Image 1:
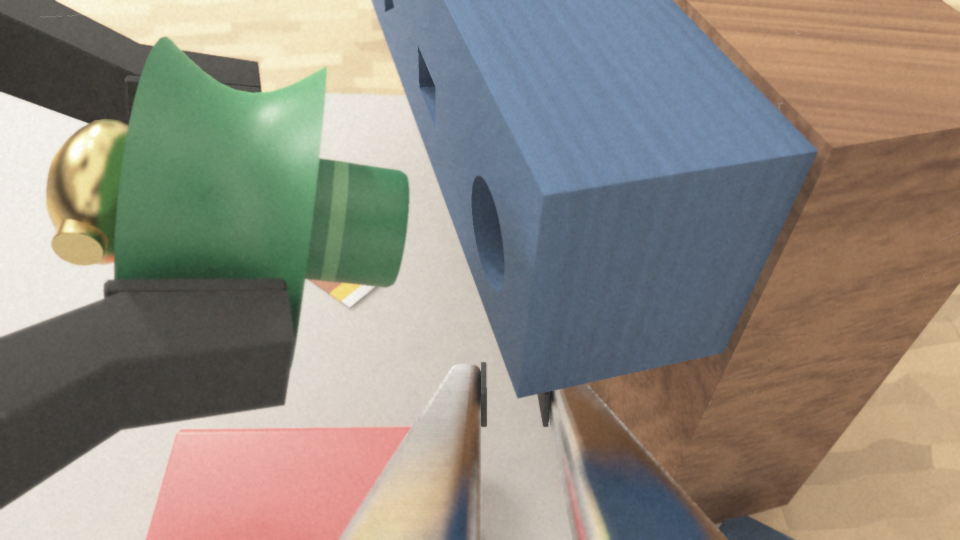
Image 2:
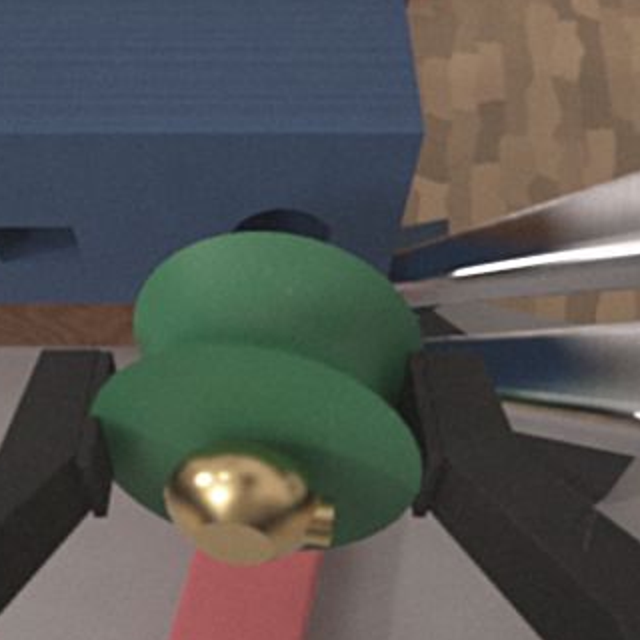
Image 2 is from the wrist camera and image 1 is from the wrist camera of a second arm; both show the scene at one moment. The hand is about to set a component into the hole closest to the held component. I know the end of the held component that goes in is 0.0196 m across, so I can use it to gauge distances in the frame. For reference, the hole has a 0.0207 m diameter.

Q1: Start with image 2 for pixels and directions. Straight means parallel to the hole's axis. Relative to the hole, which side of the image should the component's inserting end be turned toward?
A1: Left
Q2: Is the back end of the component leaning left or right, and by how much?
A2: Left, 9°
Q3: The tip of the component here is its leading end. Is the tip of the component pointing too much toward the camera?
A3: No
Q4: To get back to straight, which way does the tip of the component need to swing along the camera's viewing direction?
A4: Toward the camera
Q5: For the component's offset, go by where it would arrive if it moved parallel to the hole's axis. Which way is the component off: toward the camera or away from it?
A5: Toward the camera, 5 mm.
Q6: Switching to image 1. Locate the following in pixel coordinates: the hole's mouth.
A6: [486, 233]
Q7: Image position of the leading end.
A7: [398, 229]
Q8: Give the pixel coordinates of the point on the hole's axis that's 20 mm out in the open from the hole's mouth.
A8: [374, 253]
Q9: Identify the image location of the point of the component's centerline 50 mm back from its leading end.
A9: [63, 186]
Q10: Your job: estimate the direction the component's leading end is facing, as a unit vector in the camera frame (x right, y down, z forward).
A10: [0.96, 0.11, 0.27]
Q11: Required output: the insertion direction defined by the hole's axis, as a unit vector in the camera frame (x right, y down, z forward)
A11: [0.96, -0.17, 0.21]
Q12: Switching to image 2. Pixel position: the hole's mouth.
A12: [281, 245]
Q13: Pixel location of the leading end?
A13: [287, 296]
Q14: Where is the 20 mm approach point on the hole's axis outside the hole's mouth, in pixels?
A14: [283, 332]
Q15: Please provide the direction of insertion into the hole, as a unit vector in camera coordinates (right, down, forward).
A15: [0.00, -0.89, 0.46]
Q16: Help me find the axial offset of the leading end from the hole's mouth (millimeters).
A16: 16 mm
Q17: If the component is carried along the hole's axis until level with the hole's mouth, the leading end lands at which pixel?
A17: [286, 227]
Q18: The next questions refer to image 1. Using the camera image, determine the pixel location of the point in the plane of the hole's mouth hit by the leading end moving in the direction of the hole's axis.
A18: [489, 214]
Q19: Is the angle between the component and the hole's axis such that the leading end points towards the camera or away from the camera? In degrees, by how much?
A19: away, 3°
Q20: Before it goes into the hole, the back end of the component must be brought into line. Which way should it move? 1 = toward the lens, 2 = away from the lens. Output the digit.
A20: 2
